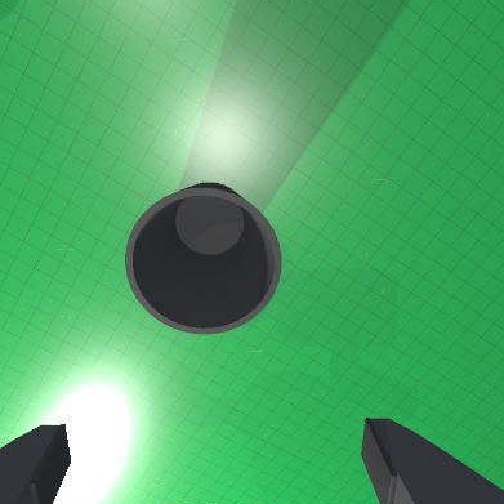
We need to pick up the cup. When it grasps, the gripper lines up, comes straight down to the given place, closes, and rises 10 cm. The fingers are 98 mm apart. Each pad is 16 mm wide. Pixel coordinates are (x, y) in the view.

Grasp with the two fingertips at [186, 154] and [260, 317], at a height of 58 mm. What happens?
It's held firmly, and lifts cleanly.
